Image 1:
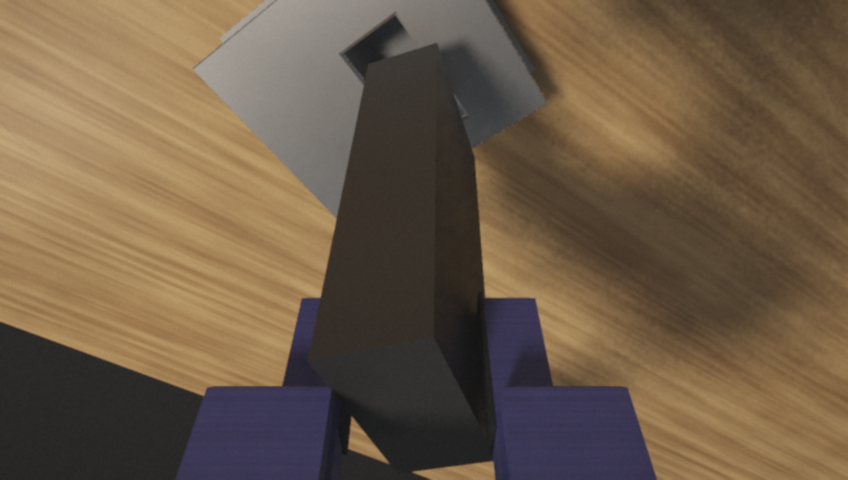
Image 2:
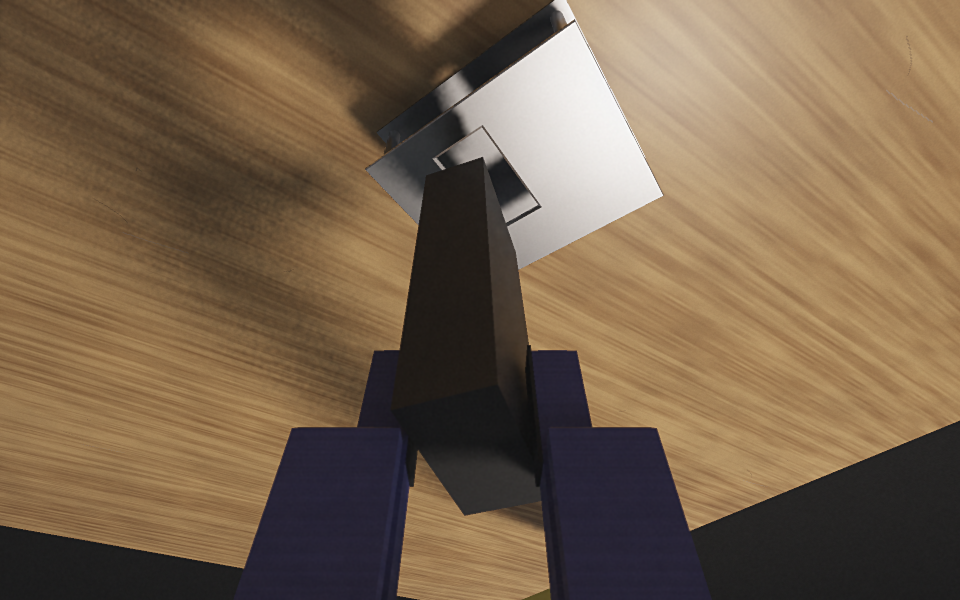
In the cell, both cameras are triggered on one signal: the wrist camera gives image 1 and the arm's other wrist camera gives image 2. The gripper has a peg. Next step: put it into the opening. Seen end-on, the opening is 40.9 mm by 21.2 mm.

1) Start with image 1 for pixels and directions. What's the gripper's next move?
Tilt the peg's tail end 6° nearer to the camera, pivoting on its tip. Roll it 16° anticlockwise, as seen from its tail end. Shift the peg 6 mm to the left. Then slide it straight in.
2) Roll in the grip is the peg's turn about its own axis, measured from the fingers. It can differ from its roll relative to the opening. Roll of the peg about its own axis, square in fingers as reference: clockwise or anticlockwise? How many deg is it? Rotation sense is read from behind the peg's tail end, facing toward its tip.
Anticlockwise, 18°
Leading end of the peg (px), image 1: (424,113)
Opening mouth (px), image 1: (406,86)
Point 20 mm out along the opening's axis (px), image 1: (404,111)
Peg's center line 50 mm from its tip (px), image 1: (420,222)
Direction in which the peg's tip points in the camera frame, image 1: [0.02, -0.68, 0.73]
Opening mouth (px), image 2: (489,183)
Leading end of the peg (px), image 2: (473,216)
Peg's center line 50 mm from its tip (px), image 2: (475,301)
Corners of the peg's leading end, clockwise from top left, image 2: (426,175), (483,156), (515,252), (465,266)
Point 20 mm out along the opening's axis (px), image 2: (490,212)
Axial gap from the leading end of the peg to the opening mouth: 22 mm
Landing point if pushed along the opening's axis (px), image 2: (473,184)
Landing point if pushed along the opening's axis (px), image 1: (424,85)
